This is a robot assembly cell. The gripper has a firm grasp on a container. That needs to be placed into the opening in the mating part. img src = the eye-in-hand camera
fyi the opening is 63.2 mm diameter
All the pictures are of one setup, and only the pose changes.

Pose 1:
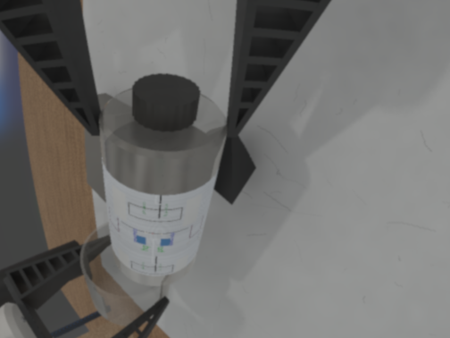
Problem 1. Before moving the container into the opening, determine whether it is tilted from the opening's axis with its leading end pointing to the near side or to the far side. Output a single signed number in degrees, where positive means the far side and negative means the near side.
0
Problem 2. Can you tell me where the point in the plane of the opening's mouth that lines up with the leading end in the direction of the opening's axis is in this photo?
(153, 260)

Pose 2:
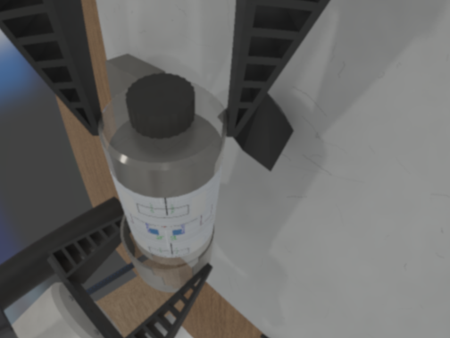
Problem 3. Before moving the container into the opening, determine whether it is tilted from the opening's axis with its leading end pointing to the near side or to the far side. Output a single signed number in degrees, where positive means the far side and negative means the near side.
-1
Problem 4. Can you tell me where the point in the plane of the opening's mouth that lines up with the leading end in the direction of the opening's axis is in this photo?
(173, 229)

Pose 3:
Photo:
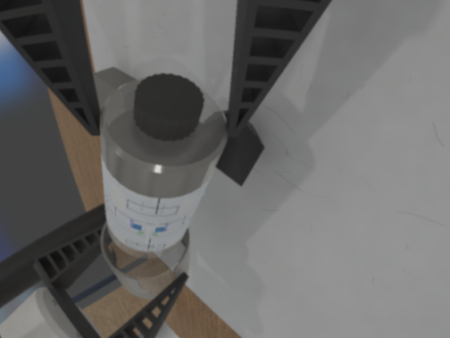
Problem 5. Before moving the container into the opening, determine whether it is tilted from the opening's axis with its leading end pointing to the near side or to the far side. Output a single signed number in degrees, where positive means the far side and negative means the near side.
6
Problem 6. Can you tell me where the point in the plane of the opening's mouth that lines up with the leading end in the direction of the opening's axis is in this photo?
(148, 231)

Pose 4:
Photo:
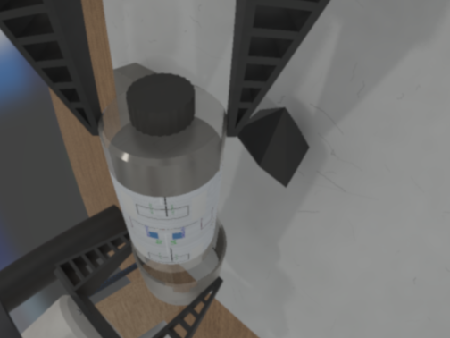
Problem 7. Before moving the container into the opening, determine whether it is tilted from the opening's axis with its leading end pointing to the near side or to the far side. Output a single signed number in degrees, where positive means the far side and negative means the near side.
-4
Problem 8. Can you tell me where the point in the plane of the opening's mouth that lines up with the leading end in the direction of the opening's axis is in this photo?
(173, 239)
